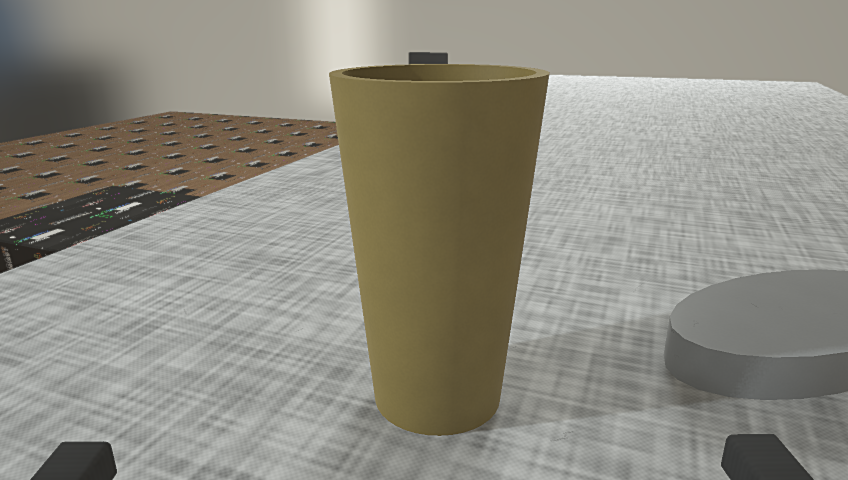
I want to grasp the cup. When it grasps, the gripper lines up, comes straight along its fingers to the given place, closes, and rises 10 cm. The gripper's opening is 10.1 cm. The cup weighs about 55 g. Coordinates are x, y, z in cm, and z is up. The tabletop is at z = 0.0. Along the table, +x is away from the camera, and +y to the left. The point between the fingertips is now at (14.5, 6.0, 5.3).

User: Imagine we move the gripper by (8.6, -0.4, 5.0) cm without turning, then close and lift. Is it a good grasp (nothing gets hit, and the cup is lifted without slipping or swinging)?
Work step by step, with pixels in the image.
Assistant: Open fingertips: (252, 88) and (621, 86)
Their height above the table: 10.3 cm
Way in: clear.
The fingers overlap it by 2.5 cm from their tips.
Width at the pads: 5.9 cm
Once gripped, the pads press on it about 20° from head-on.
Weight: about 55 g
Center of mass: (438, 251)
The pads can hold that.
Answer: Yes

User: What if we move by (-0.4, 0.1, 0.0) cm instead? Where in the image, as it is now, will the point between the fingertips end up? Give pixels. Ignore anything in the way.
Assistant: (415, 468)
